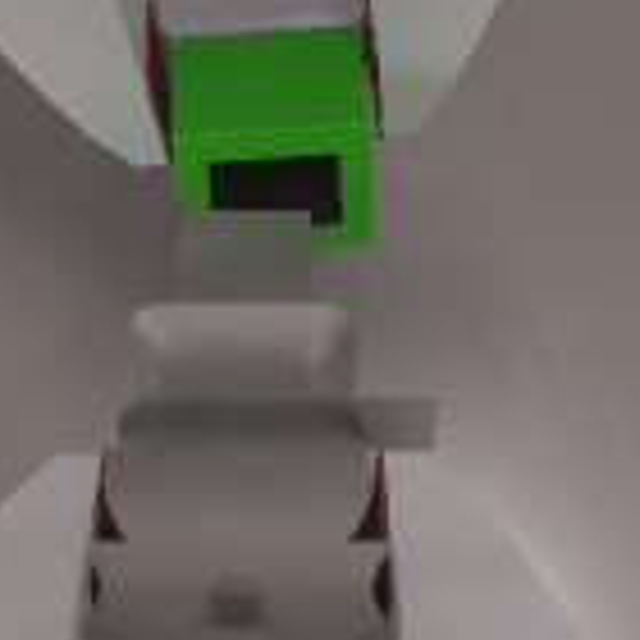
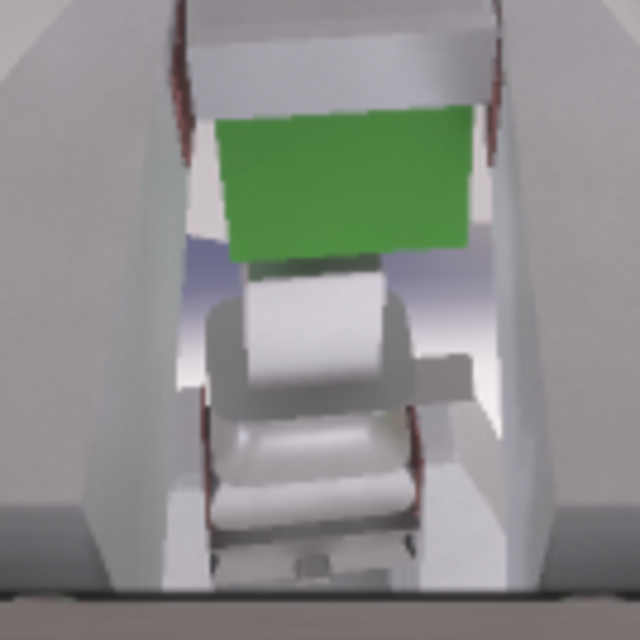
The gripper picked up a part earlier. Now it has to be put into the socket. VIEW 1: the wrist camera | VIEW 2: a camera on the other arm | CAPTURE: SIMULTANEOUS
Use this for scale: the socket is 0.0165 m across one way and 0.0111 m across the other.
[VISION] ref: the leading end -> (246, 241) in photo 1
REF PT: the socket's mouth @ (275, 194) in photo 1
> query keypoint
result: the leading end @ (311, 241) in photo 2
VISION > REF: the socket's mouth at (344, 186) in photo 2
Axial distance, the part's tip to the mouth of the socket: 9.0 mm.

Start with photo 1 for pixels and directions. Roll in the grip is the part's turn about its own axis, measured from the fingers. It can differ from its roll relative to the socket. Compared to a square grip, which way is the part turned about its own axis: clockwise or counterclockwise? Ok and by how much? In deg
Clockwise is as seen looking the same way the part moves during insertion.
0°
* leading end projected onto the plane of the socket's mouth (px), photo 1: (244, 195)
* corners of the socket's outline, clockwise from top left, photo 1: (206, 162), (340, 152), (342, 224), (214, 233)

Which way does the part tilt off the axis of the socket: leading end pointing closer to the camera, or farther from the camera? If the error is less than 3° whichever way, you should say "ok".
ok
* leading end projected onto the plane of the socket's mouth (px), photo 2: (308, 189)
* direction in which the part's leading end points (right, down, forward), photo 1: [0.00, -0.75, 0.66]
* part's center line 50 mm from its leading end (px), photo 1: (239, 569)

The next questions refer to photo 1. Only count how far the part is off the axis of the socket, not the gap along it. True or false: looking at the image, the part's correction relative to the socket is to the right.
True

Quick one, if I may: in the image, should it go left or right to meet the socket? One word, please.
right

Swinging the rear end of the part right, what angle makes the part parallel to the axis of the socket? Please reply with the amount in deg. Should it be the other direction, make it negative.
3

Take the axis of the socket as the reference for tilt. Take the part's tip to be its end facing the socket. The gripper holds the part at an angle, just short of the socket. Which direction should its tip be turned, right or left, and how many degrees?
Left, 3 degrees

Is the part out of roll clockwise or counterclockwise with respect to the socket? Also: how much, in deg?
clockwise, 3°
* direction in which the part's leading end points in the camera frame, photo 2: [0.04, -0.76, -0.65]
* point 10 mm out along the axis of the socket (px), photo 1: (279, 245)
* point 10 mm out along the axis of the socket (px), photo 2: (346, 244)
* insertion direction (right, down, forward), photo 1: [-0.05, -0.75, 0.66]

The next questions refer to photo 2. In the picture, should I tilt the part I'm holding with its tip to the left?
Yes

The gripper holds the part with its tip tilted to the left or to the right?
The tip is tilted to the right.
